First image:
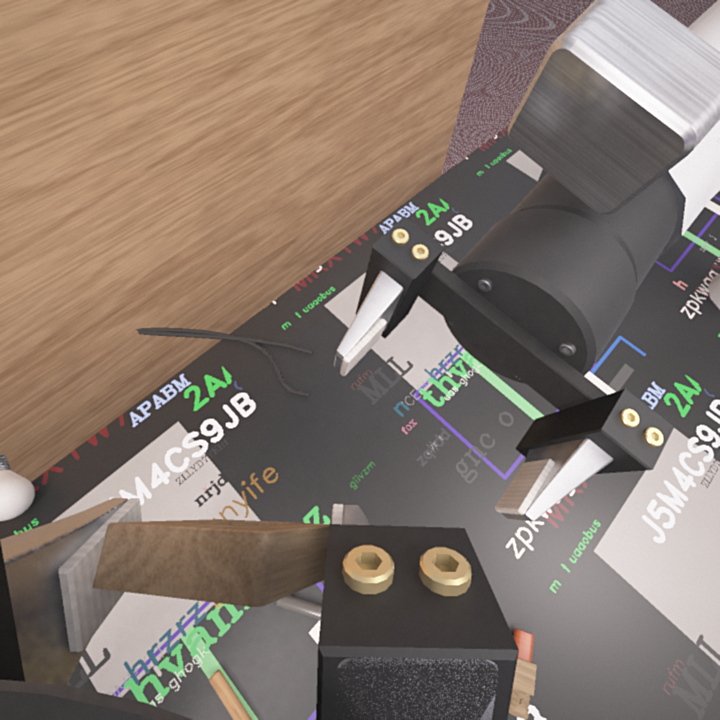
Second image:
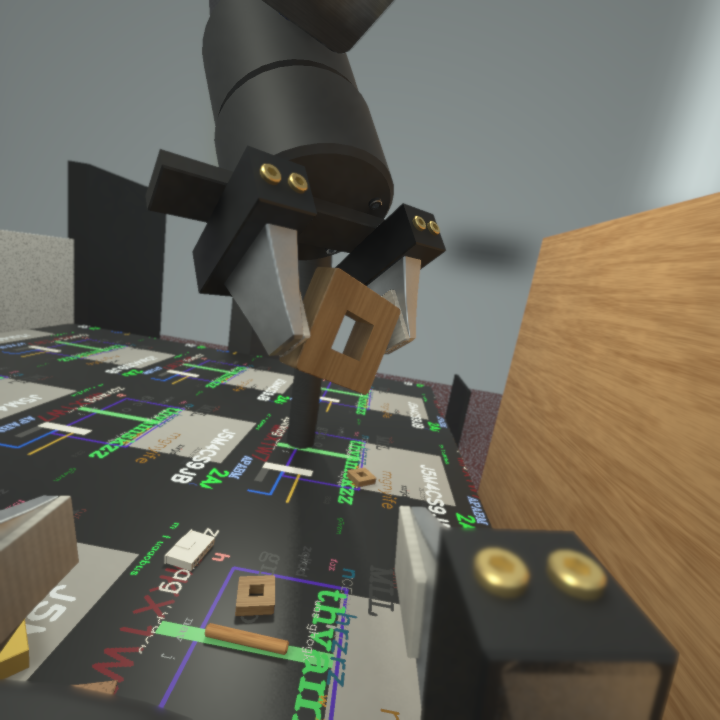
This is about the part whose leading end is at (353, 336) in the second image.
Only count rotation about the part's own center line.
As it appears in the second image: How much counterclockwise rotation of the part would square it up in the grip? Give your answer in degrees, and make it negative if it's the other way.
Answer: 20
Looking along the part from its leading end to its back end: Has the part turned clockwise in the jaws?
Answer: yes
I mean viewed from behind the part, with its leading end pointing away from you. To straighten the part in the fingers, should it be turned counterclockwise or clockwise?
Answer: clockwise
